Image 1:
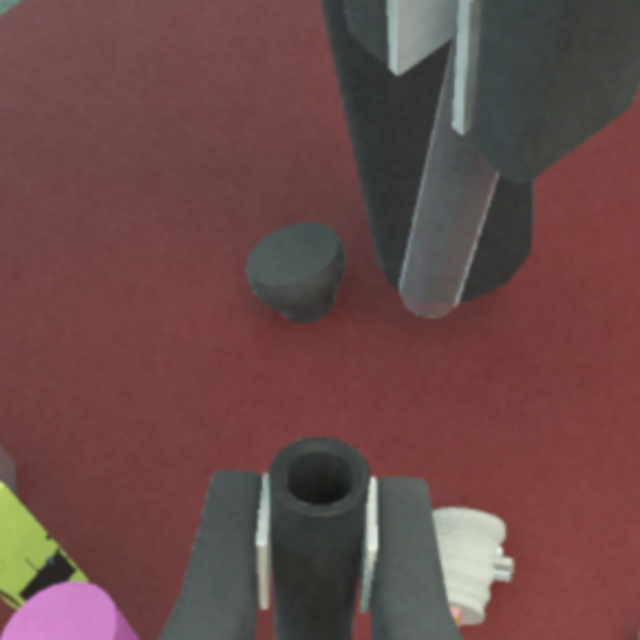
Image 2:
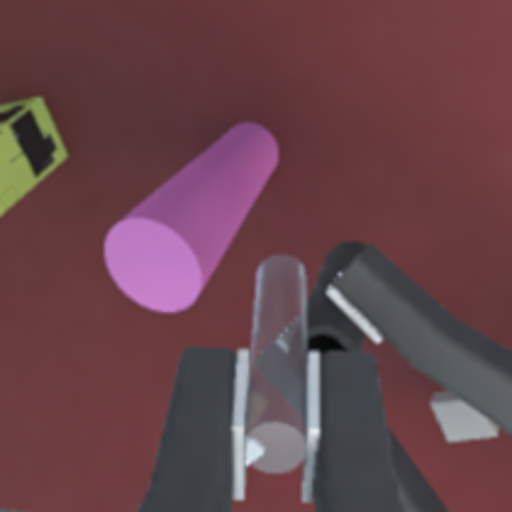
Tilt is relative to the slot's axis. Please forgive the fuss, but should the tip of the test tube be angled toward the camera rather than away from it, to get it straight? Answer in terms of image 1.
Yes
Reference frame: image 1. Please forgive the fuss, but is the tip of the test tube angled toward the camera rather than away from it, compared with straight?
No
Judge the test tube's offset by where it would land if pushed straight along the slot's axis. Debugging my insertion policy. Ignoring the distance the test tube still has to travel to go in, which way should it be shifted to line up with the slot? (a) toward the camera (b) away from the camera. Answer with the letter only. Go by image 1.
a
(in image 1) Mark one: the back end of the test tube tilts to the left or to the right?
right
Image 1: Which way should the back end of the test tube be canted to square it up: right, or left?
It should be canted left.
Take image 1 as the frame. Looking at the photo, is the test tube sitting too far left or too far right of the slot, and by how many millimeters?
Too far right, 14.2 mm
